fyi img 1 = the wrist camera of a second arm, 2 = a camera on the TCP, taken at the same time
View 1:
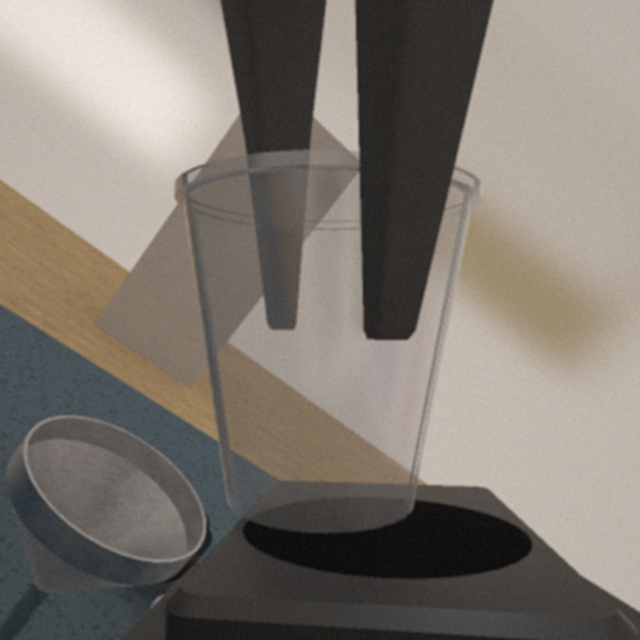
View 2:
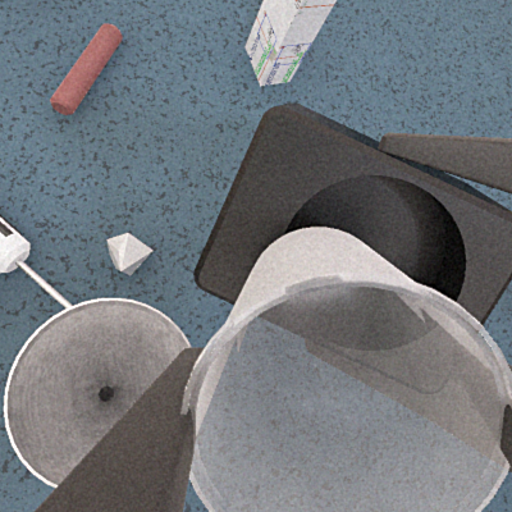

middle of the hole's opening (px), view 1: (381, 527)
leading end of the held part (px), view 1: (319, 496)
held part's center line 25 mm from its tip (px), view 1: (322, 381)
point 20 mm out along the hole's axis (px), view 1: (383, 424)
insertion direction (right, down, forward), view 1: [-0.01, 1.00, 0.05]
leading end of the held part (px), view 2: (316, 292)
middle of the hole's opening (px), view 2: (370, 266)
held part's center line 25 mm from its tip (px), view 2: (326, 333)
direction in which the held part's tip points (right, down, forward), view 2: [-0.01, -0.25, 0.97]
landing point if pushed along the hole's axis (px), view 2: (316, 288)
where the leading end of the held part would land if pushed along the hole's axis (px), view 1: (319, 511)
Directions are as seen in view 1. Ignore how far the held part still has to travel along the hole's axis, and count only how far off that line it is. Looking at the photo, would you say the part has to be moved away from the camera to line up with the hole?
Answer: No
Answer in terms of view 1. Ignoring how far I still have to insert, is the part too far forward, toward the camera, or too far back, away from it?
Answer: It's too far back.
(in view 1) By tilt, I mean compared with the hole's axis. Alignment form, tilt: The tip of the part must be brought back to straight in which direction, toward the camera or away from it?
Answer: The tip must be brought back 6° toward the camera.
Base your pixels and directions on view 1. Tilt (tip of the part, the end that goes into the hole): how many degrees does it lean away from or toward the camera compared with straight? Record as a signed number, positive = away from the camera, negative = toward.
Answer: 6°
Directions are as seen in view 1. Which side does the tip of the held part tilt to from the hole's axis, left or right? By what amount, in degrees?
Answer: 1 deg left
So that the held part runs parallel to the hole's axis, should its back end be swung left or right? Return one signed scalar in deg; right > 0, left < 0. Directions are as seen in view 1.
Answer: -1
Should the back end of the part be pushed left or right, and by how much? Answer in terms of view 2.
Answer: Left, 6°
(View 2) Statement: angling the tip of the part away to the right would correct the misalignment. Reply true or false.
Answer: true
